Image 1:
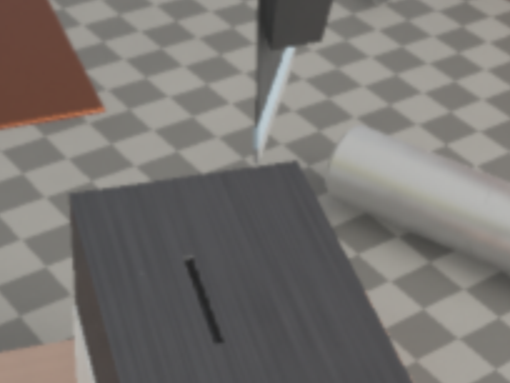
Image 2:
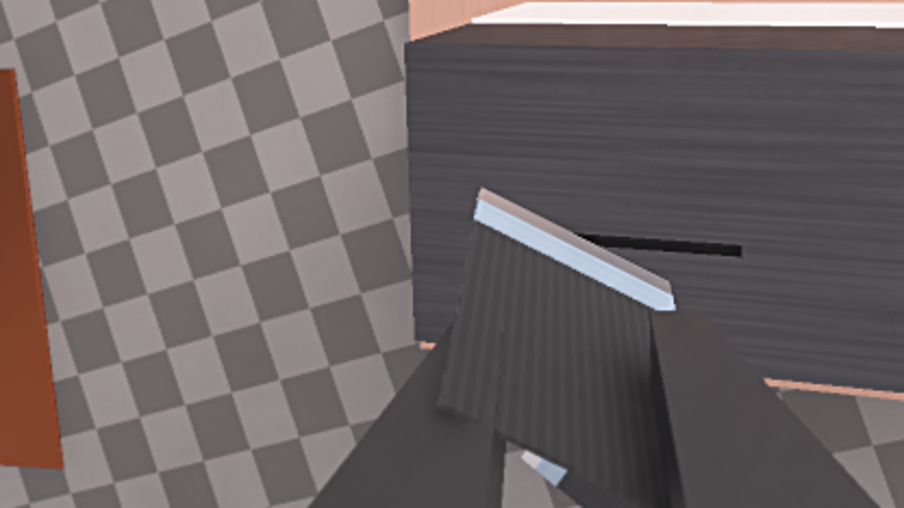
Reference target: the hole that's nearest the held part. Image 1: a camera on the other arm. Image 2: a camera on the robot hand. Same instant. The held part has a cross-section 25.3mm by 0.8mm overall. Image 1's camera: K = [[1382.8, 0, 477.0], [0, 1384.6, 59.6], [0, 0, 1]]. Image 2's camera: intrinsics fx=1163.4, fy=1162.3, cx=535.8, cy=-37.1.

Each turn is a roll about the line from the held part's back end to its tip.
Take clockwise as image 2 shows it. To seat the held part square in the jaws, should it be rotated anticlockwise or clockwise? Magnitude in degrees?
Anticlockwise, 29.9°

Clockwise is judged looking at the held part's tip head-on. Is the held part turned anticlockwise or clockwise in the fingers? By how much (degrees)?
Anticlockwise, 29.9°

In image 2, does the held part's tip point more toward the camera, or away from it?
Away
